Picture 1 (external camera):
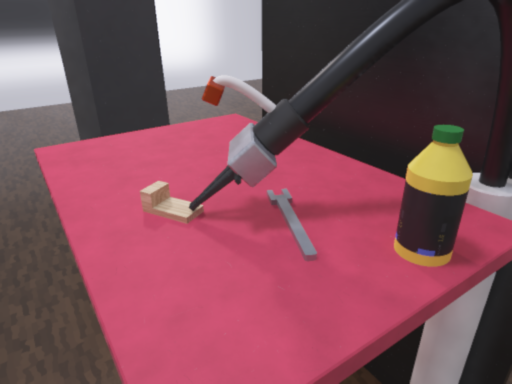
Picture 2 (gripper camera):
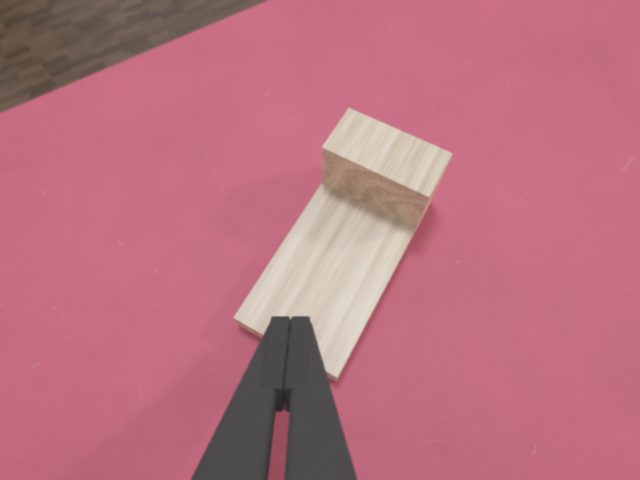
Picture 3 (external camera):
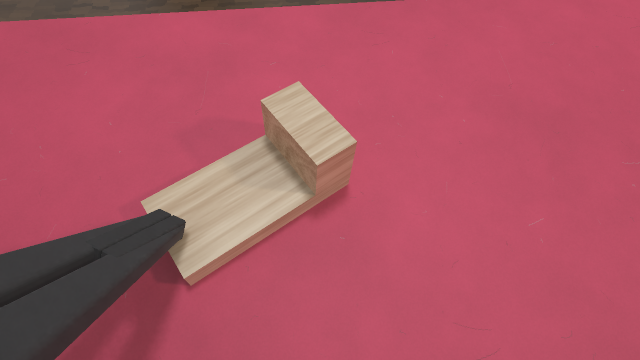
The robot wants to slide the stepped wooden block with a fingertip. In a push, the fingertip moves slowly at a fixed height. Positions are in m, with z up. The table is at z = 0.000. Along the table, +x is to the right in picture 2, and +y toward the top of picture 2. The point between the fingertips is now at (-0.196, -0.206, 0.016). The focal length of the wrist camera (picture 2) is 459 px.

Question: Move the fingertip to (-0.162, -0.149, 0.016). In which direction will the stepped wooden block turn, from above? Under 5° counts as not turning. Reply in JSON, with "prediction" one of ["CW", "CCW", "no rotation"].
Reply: {"prediction": "no rotation"}

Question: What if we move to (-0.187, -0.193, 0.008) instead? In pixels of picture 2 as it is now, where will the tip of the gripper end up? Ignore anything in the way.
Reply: (316, 299)

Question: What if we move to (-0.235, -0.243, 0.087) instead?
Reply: (41, 438)

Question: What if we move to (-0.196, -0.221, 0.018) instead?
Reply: (289, 369)

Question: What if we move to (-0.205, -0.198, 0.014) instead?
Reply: (266, 305)
